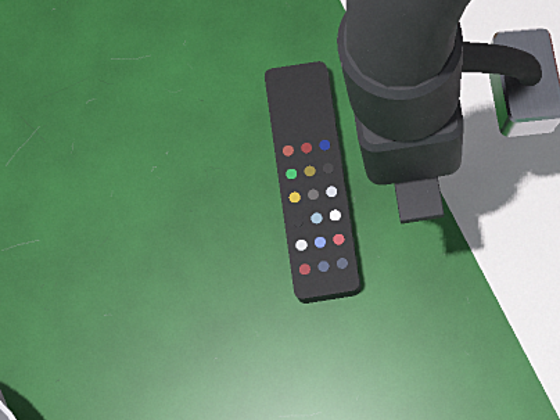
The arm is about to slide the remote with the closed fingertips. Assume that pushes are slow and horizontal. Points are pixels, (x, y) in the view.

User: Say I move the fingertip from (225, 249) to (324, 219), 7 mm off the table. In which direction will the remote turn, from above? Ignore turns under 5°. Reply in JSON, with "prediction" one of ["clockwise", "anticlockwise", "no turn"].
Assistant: {"prediction": "anticlockwise"}
